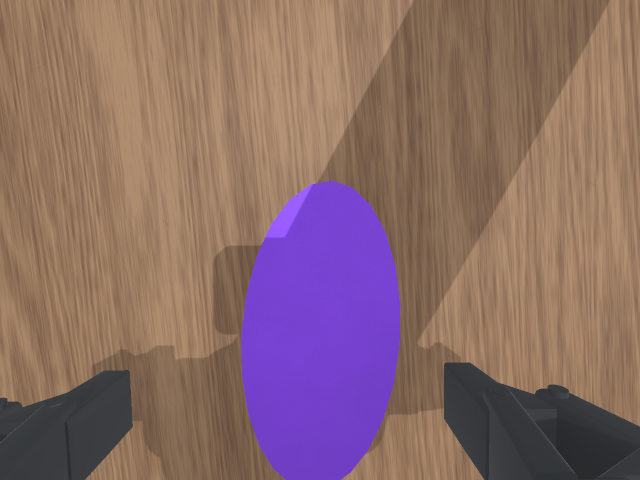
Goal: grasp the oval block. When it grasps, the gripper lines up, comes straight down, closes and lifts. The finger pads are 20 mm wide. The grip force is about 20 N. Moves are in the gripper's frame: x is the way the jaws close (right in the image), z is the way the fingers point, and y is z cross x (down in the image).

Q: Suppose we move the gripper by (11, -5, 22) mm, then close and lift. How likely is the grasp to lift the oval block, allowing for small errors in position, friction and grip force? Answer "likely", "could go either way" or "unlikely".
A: could go either way
